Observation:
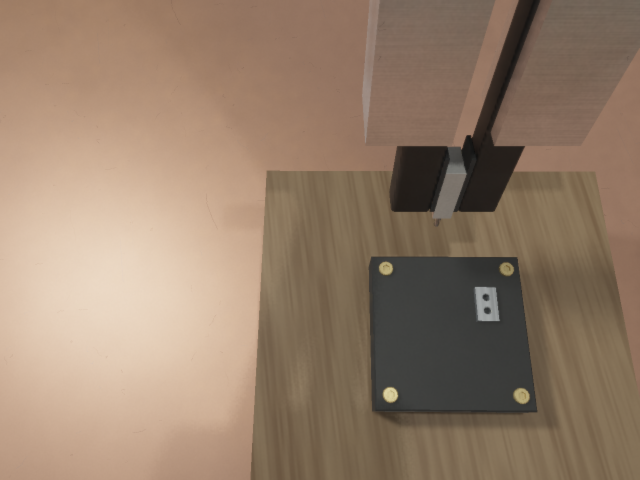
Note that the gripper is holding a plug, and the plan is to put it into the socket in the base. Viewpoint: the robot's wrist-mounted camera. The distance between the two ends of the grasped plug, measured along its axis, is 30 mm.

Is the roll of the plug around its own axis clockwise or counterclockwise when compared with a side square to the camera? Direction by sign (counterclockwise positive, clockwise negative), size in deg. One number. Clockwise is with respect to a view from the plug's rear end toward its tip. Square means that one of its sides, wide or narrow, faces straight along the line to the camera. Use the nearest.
21

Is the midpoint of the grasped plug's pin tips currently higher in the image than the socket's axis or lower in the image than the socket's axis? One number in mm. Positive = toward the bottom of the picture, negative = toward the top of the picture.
-24.8

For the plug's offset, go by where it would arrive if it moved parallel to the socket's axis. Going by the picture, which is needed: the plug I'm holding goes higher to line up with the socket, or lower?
lower

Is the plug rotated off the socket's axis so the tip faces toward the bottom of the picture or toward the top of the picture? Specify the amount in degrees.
Down, 14 deg
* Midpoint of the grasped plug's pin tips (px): (435, 218)
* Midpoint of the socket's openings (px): (487, 303)
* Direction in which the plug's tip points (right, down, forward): [0.00, 0.55, 0.83]
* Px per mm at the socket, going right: 2.7
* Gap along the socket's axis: 24.7 mm
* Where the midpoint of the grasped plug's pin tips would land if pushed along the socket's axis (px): (422, 242)
